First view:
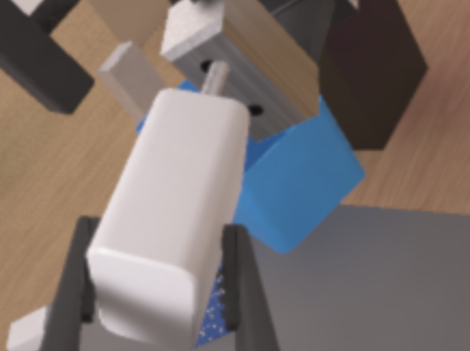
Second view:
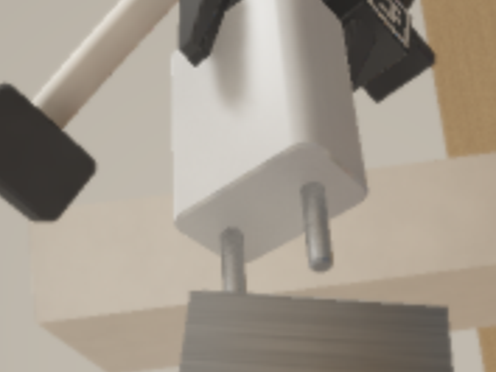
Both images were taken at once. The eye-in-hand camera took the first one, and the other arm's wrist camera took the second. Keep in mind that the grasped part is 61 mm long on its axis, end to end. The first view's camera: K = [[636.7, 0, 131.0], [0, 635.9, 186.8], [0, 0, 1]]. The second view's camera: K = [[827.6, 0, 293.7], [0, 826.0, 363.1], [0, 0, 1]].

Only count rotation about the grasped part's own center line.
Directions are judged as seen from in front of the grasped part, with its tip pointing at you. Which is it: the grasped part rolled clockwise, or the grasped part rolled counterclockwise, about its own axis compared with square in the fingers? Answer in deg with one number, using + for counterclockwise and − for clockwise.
-6
